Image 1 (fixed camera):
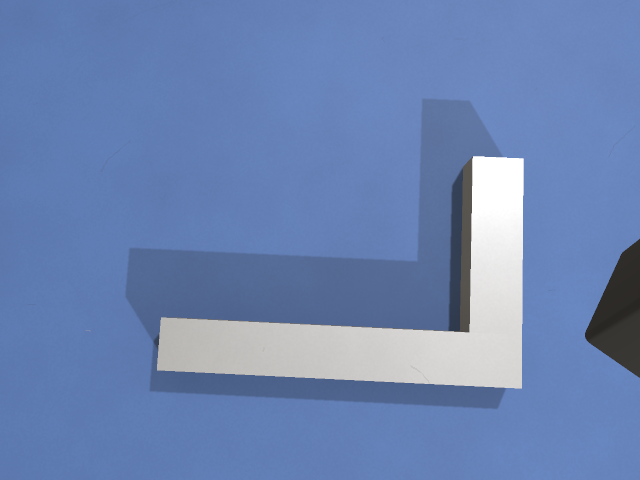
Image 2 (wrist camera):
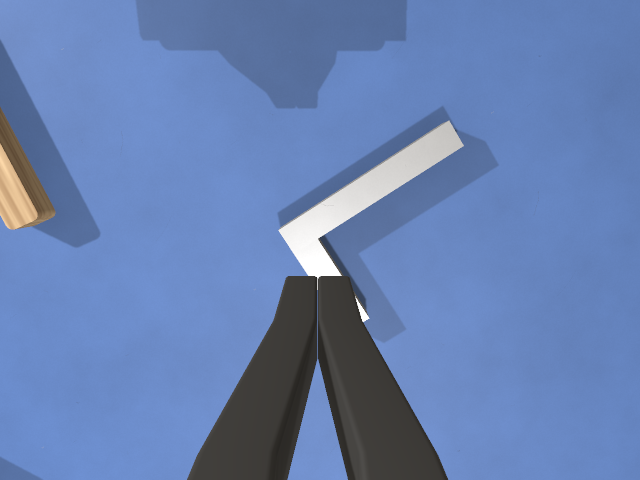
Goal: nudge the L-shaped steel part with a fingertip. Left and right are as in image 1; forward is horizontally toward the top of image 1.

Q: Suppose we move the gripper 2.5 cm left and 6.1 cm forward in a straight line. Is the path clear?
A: Yes
